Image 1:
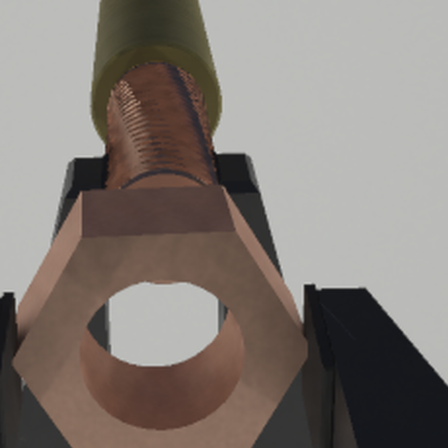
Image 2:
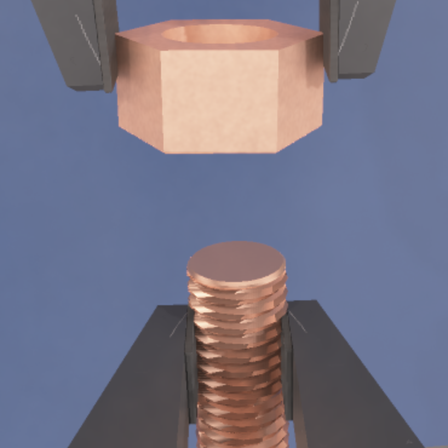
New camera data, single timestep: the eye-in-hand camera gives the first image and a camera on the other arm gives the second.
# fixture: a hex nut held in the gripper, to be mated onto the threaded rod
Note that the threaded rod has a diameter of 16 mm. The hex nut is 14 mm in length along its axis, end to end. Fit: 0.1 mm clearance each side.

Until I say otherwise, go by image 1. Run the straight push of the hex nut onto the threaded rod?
No. Shift the hex nut 1.6 mm right and 0.7 mm farther from the camera. Then push it straight on.
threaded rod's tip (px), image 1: (165, 229)
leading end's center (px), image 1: (155, 298)
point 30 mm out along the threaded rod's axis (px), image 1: (173, 340)
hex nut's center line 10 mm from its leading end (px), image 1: (160, 340)
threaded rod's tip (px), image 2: (236, 260)
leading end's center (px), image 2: (220, 127)
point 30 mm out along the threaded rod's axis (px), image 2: (229, 69)
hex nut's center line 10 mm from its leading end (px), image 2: (220, 59)
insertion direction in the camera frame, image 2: [0.03, 0.93, 0.37]
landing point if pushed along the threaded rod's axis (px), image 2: (225, 259)
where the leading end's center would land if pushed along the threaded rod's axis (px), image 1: (151, 224)
